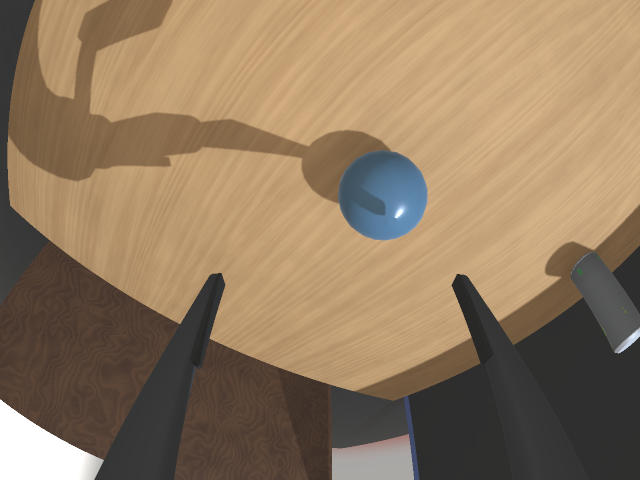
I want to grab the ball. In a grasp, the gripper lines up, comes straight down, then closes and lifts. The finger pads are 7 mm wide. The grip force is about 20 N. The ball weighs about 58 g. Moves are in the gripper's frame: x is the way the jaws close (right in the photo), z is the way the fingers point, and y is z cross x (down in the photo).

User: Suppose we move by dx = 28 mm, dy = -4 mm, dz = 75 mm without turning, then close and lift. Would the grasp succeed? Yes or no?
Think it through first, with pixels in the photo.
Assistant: Open fingertips: (299, 185) and (450, 191)
Their height above the table: 26 mm
Way in: clear.
The fingers overlap it by 31 mm from their tips.
Width at the pads: 56 mm
Once gripped, the pads press on it head-on.
Weight: about 58 g
Center of mass: (382, 195), 4 mm horizontally from the middle of where it's gripped
The pads can hold that.
Answer: Yes

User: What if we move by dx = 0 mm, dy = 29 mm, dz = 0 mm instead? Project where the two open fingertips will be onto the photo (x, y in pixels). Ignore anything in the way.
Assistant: (238, 318) and (434, 317)

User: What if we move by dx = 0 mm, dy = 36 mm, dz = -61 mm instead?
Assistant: (219, 440) and (456, 433)
